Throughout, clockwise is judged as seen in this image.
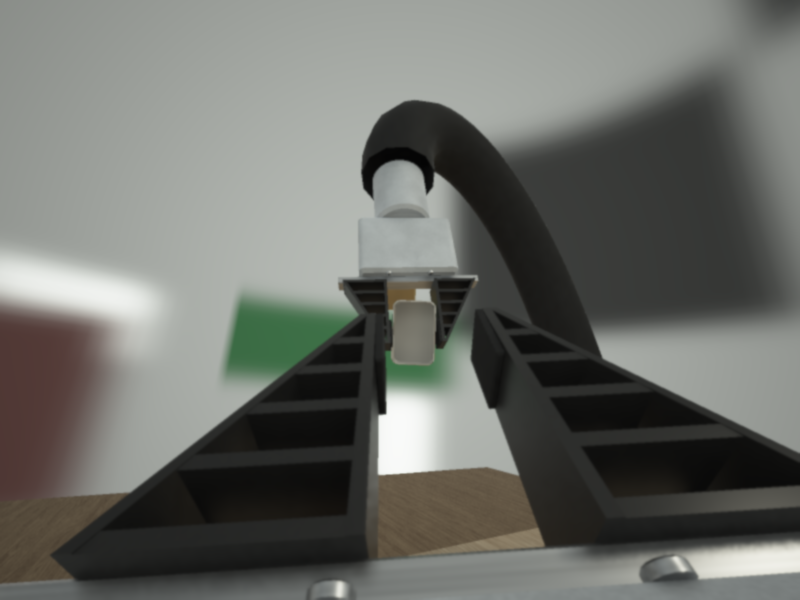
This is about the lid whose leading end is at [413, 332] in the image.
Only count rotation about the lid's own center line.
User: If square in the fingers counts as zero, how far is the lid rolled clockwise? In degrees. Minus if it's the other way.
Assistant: 4
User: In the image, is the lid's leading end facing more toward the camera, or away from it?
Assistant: toward
